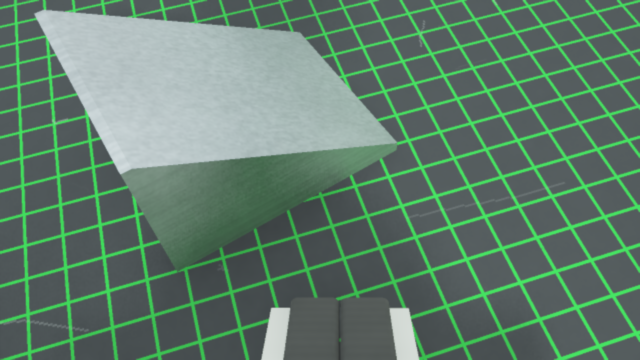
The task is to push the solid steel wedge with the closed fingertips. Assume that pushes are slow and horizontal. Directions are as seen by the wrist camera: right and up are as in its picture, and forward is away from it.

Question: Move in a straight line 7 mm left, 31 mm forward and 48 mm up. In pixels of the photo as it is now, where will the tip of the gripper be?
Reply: [306, 104]

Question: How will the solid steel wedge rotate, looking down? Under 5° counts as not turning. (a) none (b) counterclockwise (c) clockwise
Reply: b

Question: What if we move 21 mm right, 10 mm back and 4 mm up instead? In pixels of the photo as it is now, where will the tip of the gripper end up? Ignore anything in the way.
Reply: [457, 313]
